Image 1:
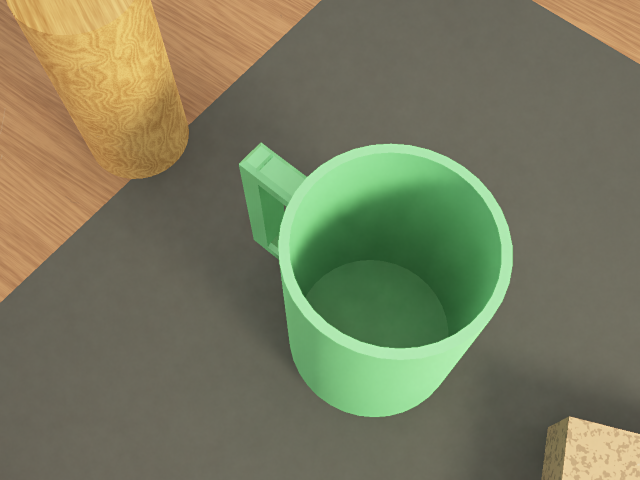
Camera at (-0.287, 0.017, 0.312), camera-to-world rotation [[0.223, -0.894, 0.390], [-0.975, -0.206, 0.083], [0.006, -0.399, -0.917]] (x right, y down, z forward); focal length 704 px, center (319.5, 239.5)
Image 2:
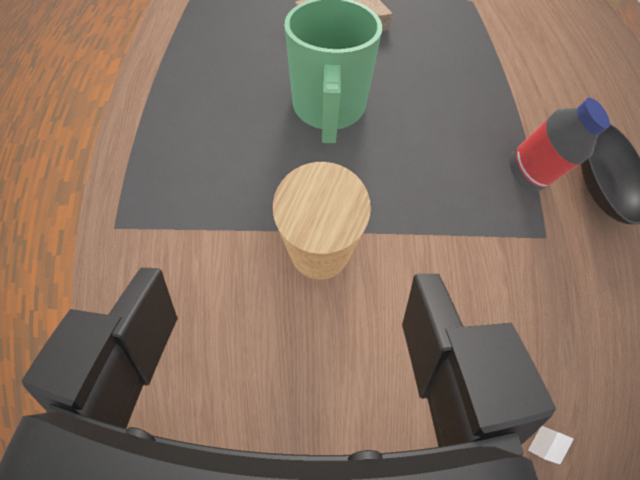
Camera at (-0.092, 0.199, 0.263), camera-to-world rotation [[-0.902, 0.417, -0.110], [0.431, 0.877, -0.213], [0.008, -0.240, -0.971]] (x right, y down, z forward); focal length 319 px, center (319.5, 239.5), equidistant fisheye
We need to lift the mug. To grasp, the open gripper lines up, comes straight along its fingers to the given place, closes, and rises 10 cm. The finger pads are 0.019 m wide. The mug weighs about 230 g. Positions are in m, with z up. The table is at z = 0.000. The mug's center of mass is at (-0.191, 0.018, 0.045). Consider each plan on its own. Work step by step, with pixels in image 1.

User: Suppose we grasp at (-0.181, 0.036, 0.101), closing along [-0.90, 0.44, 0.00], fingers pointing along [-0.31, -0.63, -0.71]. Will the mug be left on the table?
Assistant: Open fingertips: (257, 278) and (397, 124)
Their height above the table: 0.101 m
Way in: clear.
The fingers overlap it by 0.009 m from their tips.
They meet a corner or a slope.
That's too steep for friction to hold.
Answer: Yes

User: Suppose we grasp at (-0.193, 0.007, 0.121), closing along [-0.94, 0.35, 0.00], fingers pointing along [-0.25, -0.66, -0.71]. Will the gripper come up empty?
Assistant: Open fingertips: (352, 323) and (478, 132)
Their height above the table: 0.121 m
Way in: clear.
Between the pads: nothing. They close 0.016 m short of it.
Answer: Yes
